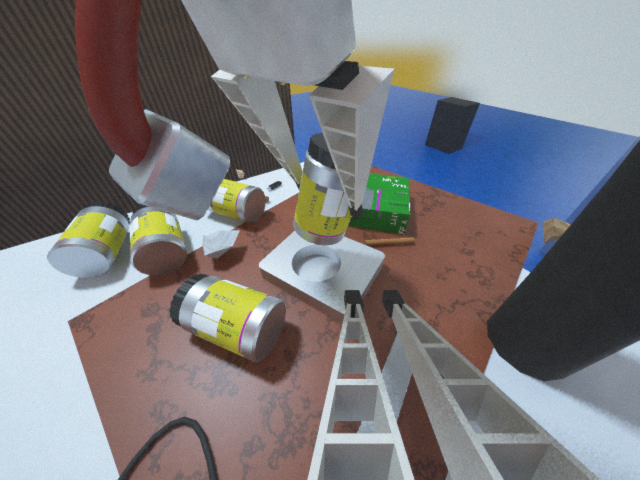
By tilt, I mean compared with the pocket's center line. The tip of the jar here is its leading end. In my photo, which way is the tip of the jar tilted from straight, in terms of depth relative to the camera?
Toward the camera
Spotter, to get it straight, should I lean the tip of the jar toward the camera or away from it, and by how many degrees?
Away from the camera, 2°
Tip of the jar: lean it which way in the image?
Right
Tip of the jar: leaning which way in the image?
Left
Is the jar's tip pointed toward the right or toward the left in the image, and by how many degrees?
Toward the left, 13°
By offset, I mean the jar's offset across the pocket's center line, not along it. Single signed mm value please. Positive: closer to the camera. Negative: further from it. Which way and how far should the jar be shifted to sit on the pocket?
4.4
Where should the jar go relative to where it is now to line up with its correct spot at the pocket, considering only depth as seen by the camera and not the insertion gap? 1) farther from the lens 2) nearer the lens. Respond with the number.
2
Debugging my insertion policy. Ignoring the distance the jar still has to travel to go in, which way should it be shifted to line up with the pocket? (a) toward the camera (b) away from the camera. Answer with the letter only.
a
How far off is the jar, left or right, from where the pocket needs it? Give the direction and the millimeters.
4.2 mm right
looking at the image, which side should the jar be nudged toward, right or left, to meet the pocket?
left
